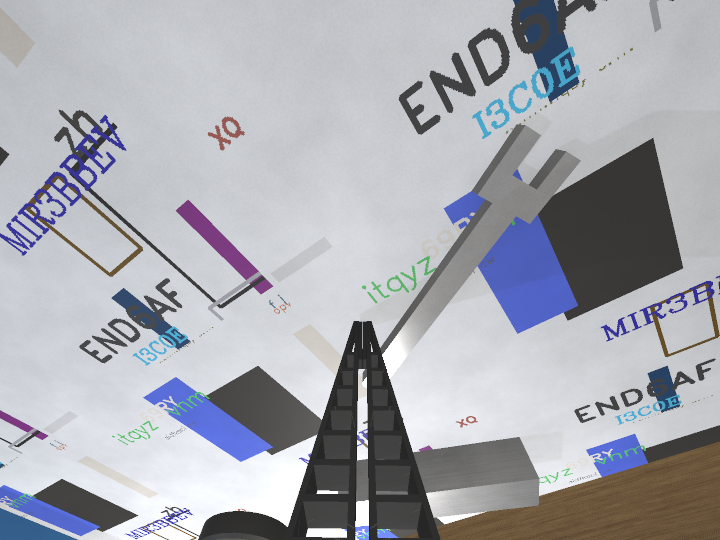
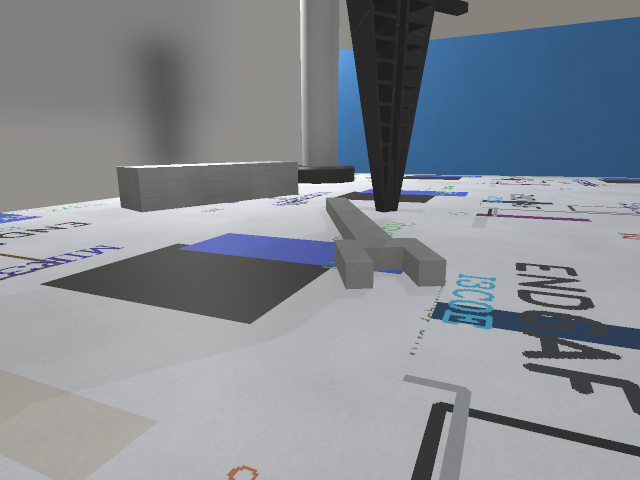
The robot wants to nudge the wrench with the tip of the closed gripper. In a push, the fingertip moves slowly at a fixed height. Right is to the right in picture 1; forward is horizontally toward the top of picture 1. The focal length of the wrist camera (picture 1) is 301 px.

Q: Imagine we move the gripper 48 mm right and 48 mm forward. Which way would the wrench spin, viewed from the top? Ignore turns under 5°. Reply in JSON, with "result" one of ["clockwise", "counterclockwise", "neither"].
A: {"result": "neither"}

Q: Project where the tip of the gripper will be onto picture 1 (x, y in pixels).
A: (455, 253)
